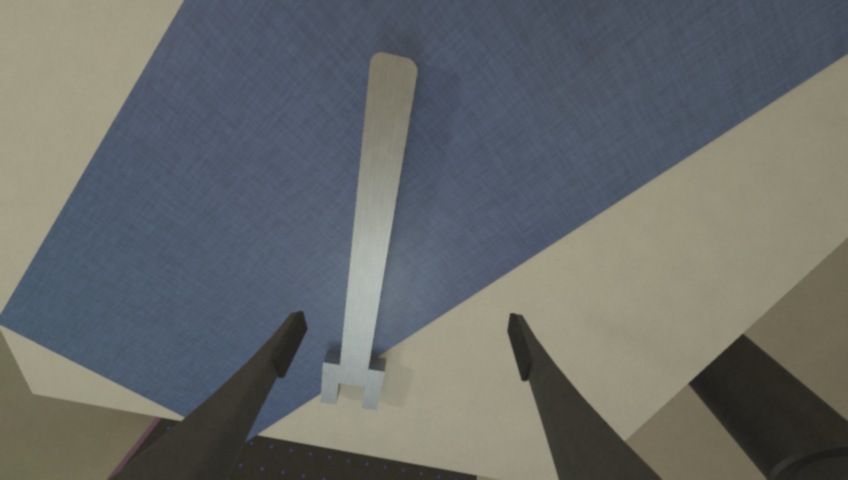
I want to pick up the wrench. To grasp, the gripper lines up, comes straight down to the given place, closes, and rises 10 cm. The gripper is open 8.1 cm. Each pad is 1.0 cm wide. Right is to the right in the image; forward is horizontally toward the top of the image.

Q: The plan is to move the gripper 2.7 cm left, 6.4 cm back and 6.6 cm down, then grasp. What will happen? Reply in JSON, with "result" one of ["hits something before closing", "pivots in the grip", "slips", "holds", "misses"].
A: {"result": "misses"}
